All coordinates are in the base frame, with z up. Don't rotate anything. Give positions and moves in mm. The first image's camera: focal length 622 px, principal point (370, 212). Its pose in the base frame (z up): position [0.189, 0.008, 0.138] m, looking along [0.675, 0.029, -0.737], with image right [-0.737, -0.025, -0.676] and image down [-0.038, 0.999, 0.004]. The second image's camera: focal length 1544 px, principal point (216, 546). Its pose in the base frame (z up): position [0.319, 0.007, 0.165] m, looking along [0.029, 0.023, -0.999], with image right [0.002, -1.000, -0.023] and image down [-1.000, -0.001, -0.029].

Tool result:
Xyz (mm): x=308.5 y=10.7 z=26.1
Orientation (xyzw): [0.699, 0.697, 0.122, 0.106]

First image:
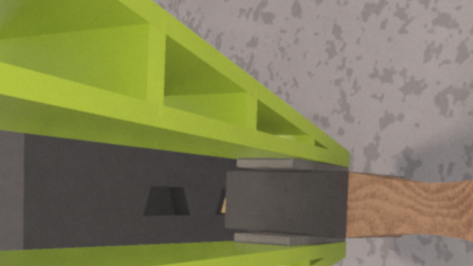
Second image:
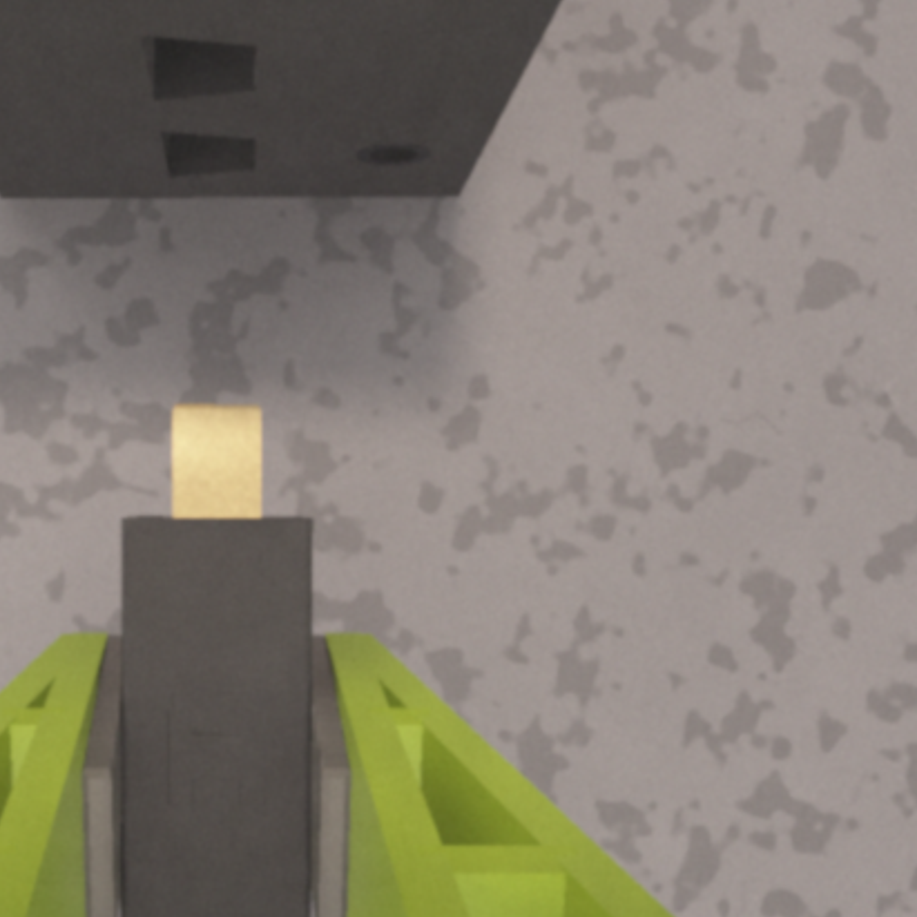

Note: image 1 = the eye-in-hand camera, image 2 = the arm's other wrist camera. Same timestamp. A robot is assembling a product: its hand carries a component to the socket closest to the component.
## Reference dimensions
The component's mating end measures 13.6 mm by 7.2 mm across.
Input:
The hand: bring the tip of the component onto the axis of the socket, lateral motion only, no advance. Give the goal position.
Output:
x=308.5 y=11.8 z=33.5

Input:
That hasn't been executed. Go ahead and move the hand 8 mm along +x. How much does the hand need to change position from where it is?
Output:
x=8.0 y=0.0 z=0.0
